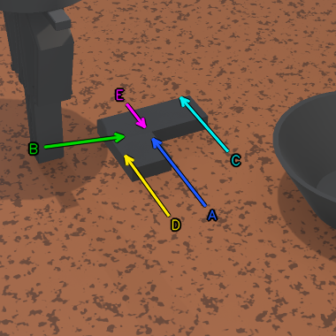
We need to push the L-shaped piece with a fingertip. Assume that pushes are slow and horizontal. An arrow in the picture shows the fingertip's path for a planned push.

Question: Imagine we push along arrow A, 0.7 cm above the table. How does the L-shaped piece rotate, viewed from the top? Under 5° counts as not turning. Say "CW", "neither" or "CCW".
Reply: neither

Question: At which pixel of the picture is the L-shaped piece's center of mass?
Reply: (149, 133)

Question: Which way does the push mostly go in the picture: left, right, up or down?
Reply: up

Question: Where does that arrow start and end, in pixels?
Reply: From (205, 205) to (153, 139)
